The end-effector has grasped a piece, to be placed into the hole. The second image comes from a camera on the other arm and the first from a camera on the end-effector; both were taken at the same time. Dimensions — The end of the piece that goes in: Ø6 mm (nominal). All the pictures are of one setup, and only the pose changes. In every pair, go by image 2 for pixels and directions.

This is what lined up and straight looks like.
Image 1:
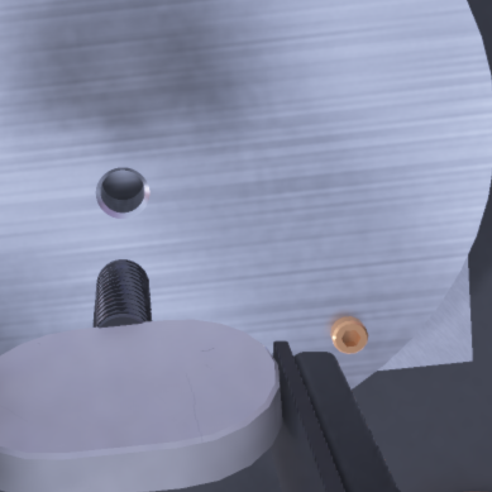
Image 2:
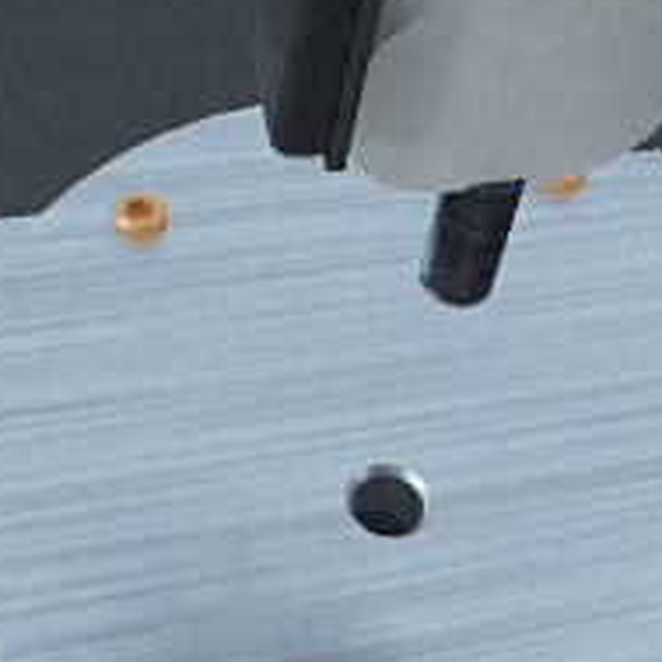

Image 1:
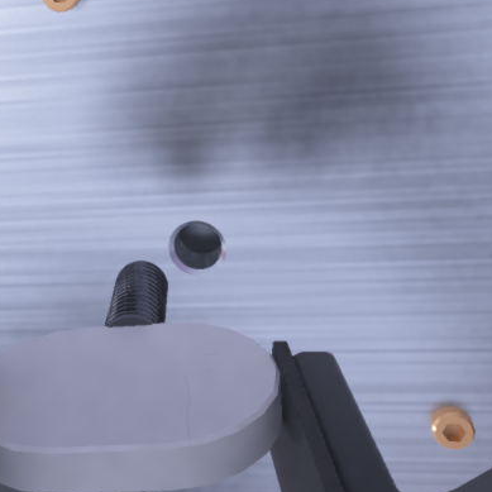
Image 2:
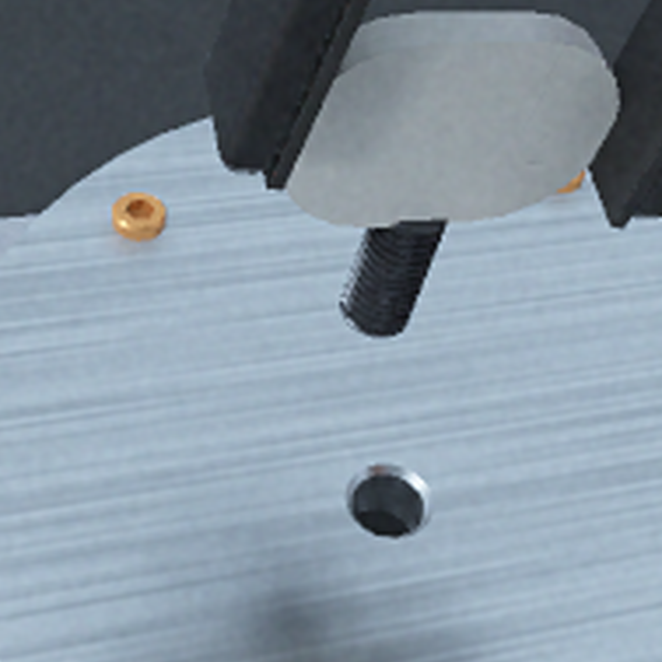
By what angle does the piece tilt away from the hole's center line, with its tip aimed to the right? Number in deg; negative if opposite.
-4
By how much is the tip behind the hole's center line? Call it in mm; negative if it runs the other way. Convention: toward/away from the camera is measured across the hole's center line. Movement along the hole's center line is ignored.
+2
